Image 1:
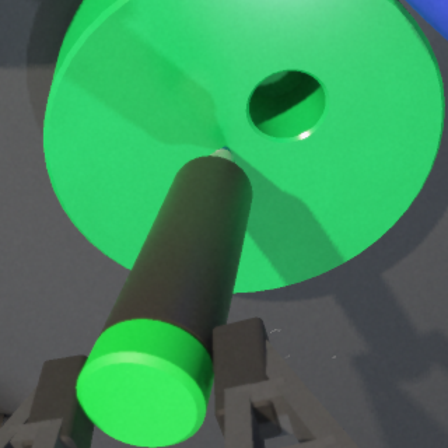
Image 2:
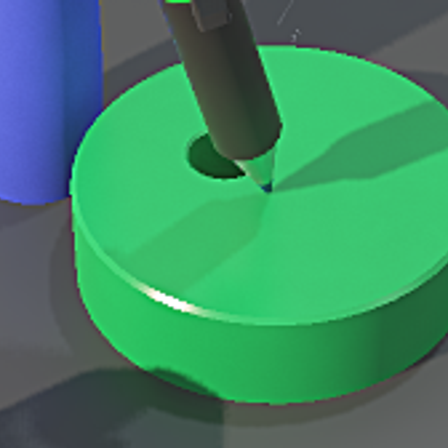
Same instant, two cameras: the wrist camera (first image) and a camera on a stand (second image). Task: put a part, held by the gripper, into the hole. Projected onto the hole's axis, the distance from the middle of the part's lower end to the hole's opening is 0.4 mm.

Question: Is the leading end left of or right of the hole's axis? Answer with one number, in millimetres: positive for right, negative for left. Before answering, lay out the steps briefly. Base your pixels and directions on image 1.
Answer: Leading end at (226, 149), hole at (288, 107)
Gap along the axis ≈ 0.4 mm
Pushed straight in, it lands at (225, 148)
Its miss has a component of 70.7 px left
Scale that way ≈ 4.03 px/mm
Offset = 70.7 / 4.03 = 17.5 mm
So: -17.5
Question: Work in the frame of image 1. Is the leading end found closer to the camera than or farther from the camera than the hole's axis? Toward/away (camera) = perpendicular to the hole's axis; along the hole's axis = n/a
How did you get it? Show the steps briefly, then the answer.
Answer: Image 1: leading end at (226, 149), hole at (288, 107)
Image 2: leading end at (268, 191), hole at (225, 151)
Let g be the gap along the axis, d the offset away from image 1's camera, and s the offset to the right in image 1
s ≈ -17.5 mm
In image 1 it looks 4.9 mm out along the axis: 0.55 g + 0.83 d + 0.08 s = 4.9
In image 2 it looks -9.8 mm out along the axis: 0.75 g + 0.15 d + 0.64 s = -9.8
Solving: g = 0.4 mm, d = 7.3 mm
So: Farther
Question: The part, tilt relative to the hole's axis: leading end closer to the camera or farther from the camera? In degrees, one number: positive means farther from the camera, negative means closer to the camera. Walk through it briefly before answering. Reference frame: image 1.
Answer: Leading end at (226, 149)
50 mm back along its center line: (193, 249)
If it were straight, that would be at (250, 295)
The difference has a component of 48.9 px closer to the camera
At about 3.71 px/mm, that's 48.9 / 3.71 = 13.2 mm
Its tail end leans asin(13.2 / 50) = 15° that way, so its leading end points farther from the camera
So: +15
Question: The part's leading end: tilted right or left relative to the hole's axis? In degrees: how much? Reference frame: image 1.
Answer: Right, 9°
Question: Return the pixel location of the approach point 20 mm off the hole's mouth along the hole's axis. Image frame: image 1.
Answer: (304, 153)
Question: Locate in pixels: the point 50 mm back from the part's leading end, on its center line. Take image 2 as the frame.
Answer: (224, 68)
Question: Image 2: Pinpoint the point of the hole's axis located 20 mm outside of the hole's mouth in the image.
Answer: (225, 90)
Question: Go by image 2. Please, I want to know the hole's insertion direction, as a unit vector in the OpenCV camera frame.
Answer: [0.04, 0.60, 0.80]
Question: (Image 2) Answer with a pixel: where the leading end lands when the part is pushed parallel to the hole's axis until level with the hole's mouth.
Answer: (268, 192)
